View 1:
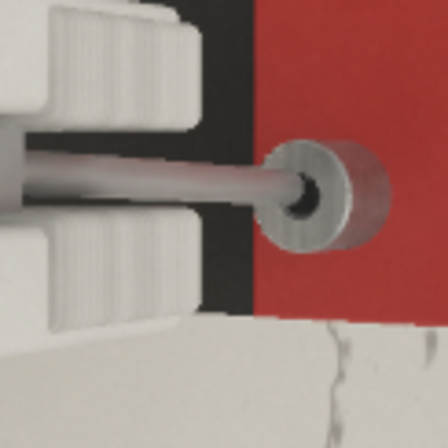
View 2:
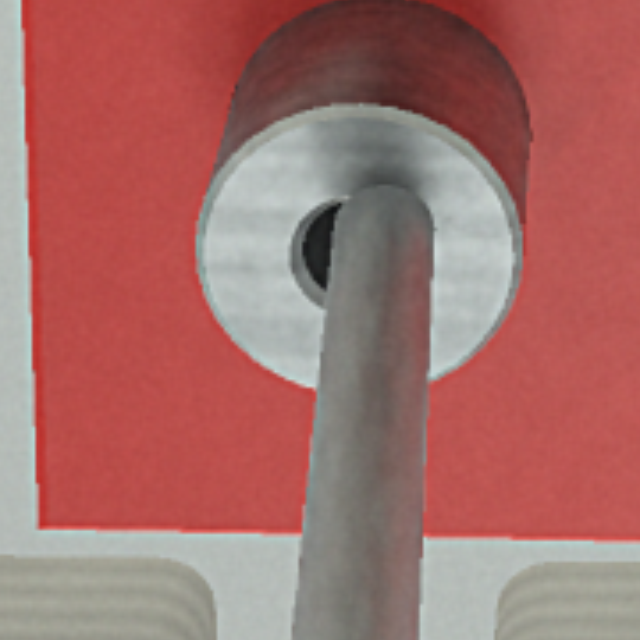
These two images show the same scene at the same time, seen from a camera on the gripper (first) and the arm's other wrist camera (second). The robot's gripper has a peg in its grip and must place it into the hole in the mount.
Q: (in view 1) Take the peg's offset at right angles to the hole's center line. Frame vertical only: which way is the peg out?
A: Toward the top

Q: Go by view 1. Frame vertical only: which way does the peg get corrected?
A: Toward the bottom

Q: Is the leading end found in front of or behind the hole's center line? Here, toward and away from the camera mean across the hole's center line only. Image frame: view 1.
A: Behind

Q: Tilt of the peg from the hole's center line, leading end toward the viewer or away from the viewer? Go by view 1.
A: Away

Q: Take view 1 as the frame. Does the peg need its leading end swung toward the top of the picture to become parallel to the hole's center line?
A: Yes

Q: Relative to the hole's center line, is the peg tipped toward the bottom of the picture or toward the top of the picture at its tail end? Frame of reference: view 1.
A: Up
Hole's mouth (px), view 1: (299,196)
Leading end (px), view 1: (287,187)
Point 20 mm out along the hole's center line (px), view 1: (208,199)
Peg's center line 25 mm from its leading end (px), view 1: (175,181)
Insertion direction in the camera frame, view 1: [0.39, 0.00, 0.92]
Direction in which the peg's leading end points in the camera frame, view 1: [0.37, 0.04, 0.93]
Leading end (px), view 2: (384,229)
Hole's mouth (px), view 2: (358,257)
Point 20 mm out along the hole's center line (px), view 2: (309,550)
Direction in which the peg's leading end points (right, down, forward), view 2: [-0.06, -0.33, 0.94]
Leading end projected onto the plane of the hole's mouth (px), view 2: (384,226)
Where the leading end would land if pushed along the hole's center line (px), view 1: (288,187)
